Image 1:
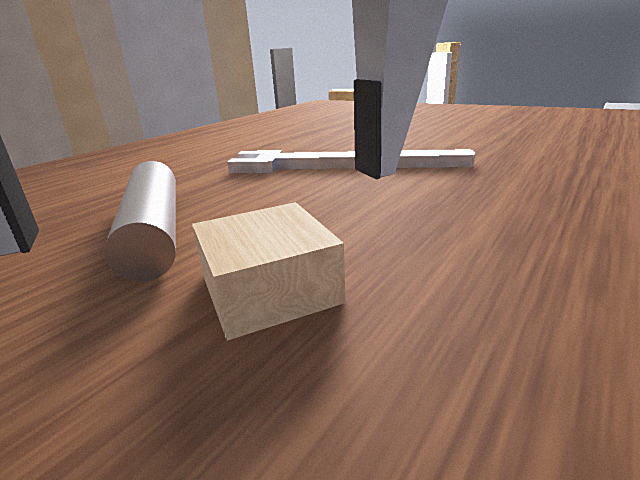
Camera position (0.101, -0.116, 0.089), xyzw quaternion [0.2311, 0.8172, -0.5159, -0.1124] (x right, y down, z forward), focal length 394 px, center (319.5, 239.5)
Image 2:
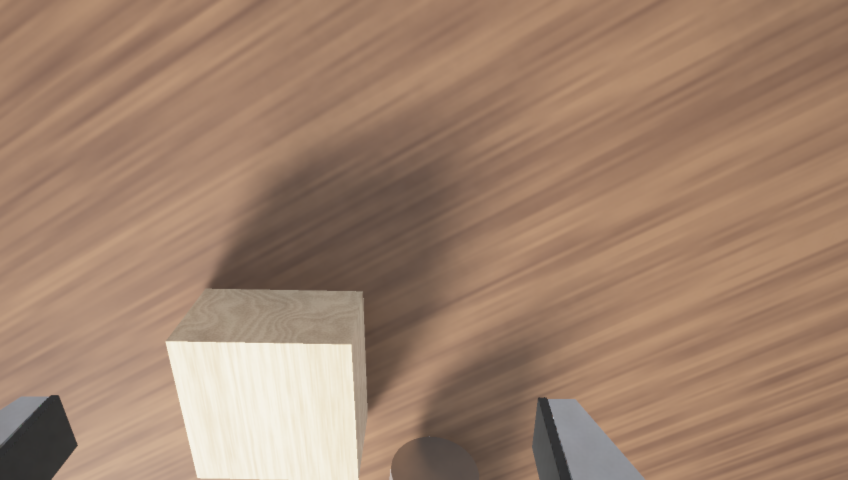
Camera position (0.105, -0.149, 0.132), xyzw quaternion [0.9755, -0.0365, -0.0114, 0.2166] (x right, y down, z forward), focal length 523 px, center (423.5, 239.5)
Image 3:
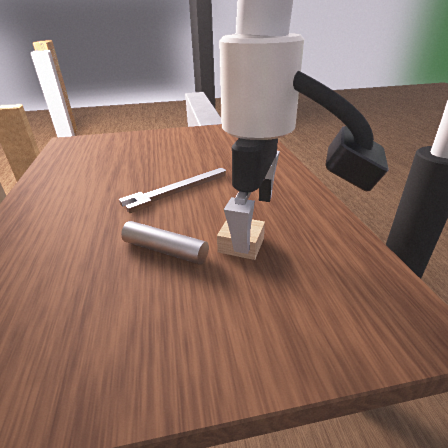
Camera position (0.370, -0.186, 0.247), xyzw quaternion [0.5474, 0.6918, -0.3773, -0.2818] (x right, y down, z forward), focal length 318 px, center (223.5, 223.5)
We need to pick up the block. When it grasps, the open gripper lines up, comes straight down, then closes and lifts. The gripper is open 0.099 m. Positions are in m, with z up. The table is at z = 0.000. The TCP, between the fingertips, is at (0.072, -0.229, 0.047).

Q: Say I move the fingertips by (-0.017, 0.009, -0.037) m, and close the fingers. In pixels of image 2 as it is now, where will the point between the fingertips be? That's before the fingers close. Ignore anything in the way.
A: (262, 296)

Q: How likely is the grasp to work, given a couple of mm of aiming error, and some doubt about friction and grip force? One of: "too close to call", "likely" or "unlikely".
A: too close to call
